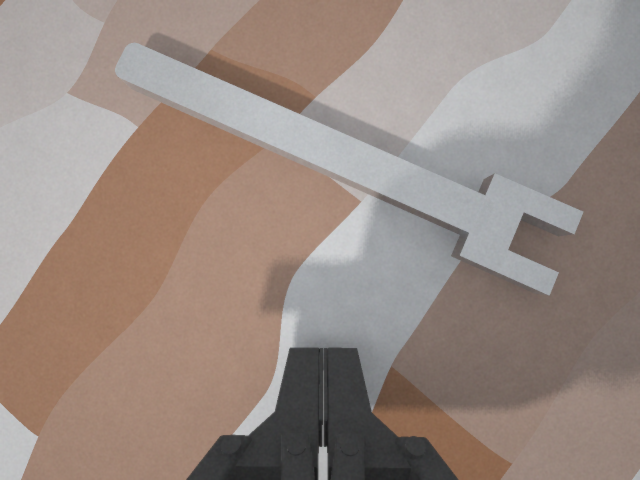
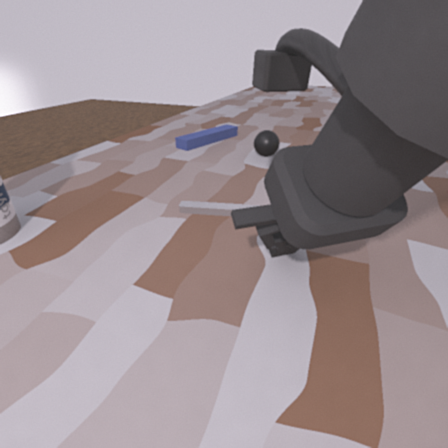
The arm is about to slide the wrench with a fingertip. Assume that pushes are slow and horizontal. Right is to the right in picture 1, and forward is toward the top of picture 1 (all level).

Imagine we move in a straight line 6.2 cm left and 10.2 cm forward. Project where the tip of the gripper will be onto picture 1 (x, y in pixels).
(143, 58)

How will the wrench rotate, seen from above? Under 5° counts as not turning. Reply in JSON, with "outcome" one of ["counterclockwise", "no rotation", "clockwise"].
{"outcome": "clockwise"}
